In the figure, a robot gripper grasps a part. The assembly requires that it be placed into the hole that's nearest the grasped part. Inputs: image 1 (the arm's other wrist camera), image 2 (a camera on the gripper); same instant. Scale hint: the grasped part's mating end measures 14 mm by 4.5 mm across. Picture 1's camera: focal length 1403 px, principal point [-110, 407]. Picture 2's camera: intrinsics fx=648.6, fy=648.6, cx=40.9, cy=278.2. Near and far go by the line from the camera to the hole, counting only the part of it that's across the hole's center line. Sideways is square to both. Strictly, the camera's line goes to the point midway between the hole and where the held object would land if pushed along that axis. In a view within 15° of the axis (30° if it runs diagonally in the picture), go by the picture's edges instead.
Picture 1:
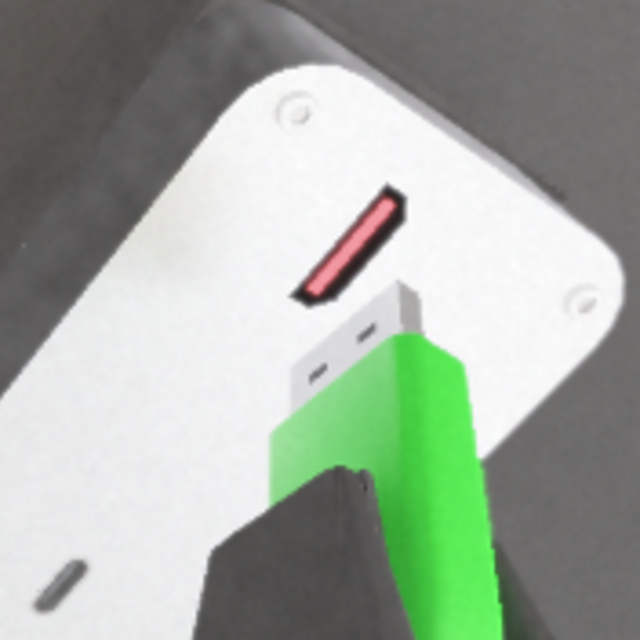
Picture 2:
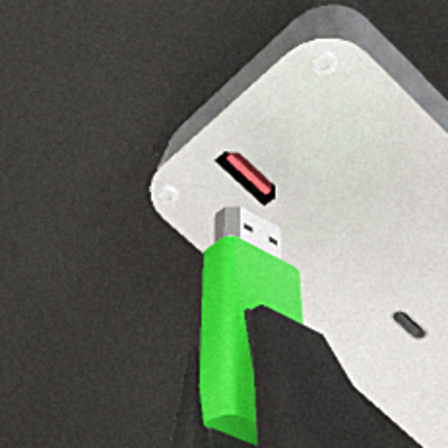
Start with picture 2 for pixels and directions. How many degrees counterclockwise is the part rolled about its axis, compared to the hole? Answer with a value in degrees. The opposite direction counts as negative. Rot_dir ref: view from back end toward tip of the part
3
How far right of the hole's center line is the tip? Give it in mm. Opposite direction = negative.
2.5
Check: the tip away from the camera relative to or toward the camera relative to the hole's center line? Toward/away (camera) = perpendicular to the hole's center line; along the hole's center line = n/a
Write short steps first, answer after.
Picture 2: tip at [251, 222], hole at [248, 176]
Picture 1: tip at [359, 334], hole at [353, 251]
Let g be the gap along the axis, d the offset away from picture 2's camera, and s the offset to the right in picture 2
s ≈ 2.5 mm
In picture 2 it looks 8.2 mm out along the axis: 0.5 g + 0.87 d - 0.02 s = 8.2
In picture 1 it looks 6.4 mm out along the axis: 0.58 g - 0.51 d + 0.64 s = 6.4
Solving: g = 11.0 mm, d = 3.1 mm
Answer: Away
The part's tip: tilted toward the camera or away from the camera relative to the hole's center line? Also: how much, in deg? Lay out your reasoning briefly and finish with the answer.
Tip at [251, 222]
30 mm back along its center line: [253, 363]
If it were straight, that would be at [228, 325]
The difference has a component of 39.5 px away from the camera
At about 4.48 px/mm, that's 39.5 / 4.48 = 8.8 mm
Its back end leans asin(8.8 / 30) = 17° that way, so its tip points toward the camera
Answer: Toward, 17 deg
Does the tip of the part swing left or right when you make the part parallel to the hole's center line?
Right
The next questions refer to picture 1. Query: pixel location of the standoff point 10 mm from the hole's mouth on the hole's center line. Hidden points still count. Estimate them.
[393, 301]
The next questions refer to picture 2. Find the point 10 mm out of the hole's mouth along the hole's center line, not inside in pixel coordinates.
[241, 202]
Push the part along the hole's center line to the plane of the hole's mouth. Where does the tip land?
[257, 192]
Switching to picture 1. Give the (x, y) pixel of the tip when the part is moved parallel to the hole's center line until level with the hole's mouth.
[317, 277]
